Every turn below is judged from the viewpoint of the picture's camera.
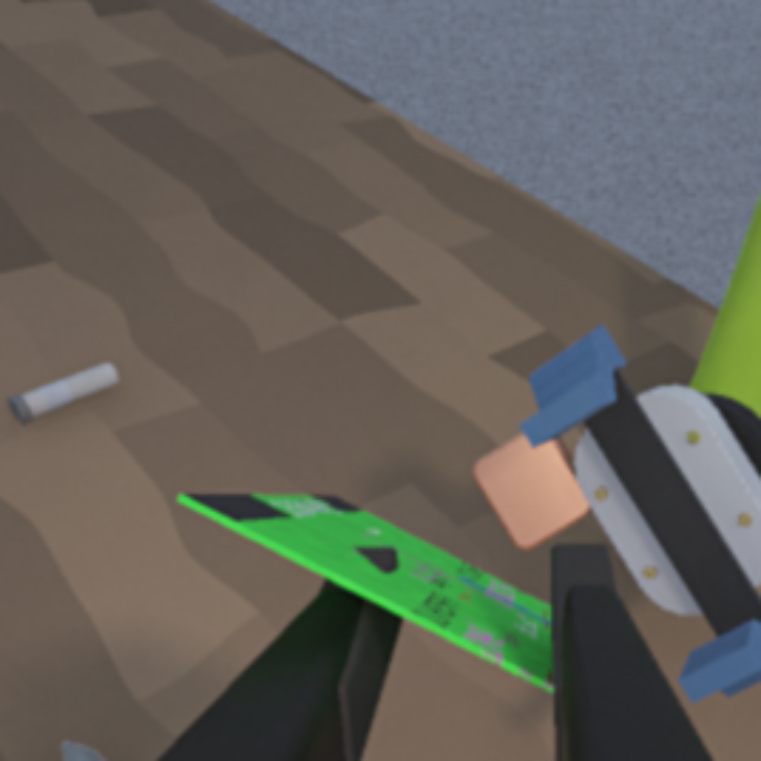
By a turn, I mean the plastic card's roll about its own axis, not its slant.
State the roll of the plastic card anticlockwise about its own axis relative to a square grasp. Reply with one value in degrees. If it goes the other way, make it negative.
-28
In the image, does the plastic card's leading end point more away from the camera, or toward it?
away
